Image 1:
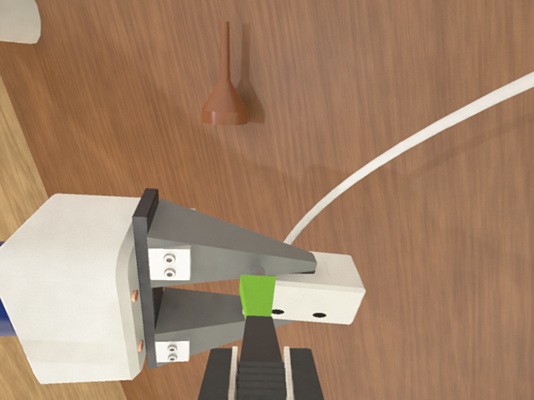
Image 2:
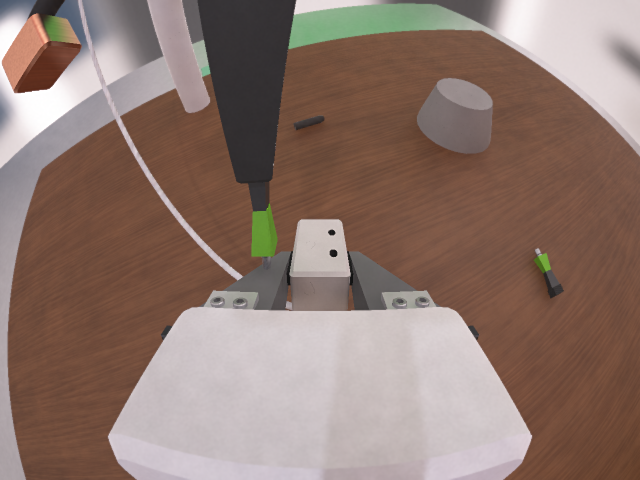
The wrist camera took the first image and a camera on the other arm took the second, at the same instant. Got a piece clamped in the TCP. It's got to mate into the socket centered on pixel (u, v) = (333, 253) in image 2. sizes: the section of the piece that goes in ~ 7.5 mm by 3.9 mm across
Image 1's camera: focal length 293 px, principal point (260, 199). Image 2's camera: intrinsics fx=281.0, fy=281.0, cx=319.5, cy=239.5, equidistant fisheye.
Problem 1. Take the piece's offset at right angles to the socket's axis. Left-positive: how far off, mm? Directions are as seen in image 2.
32 mm
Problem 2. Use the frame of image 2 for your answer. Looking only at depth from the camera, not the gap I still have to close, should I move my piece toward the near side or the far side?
Toward the far side.
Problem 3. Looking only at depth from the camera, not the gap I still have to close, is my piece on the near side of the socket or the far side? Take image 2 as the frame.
It's on the near side.
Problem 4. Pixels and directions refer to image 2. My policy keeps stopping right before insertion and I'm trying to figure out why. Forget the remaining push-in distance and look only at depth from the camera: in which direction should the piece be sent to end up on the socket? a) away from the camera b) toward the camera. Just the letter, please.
a
